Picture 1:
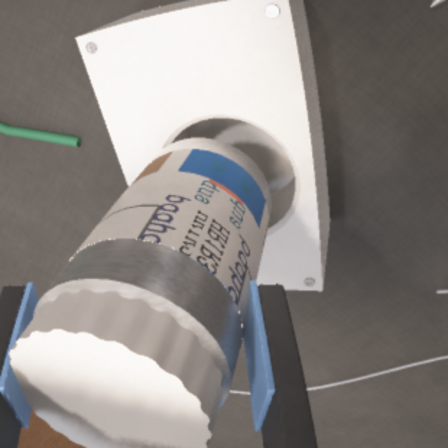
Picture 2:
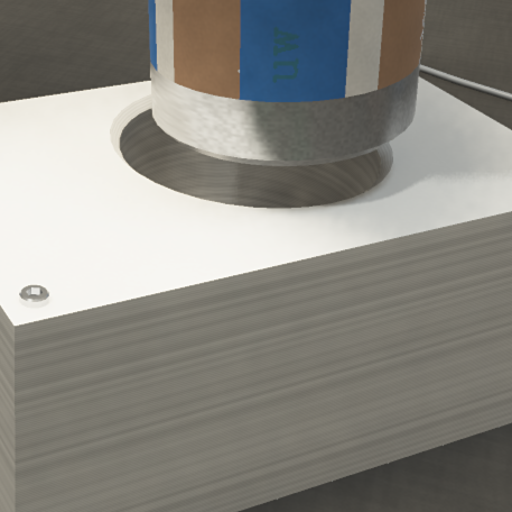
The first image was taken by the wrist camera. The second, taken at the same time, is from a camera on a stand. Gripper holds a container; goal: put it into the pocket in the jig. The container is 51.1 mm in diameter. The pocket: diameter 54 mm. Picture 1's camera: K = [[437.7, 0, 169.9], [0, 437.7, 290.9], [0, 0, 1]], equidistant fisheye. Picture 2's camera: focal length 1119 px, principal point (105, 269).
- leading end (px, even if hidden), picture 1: (206, 198)
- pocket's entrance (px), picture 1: (226, 183)
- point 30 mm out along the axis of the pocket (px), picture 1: (206, 225)
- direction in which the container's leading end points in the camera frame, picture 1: [0.29, -0.62, 0.73]
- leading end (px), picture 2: (281, 115)
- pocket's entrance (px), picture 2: (250, 139)
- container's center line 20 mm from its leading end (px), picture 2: (284, 16)
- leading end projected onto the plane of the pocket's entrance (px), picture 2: (276, 151)
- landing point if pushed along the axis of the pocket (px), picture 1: (211, 188)

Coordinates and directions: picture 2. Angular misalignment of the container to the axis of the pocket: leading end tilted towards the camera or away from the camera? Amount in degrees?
towards, 1°

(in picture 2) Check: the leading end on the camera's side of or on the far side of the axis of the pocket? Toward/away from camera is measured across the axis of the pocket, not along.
camera's side

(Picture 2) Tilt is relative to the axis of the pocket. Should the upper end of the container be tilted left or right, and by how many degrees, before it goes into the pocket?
Right, 5 degrees
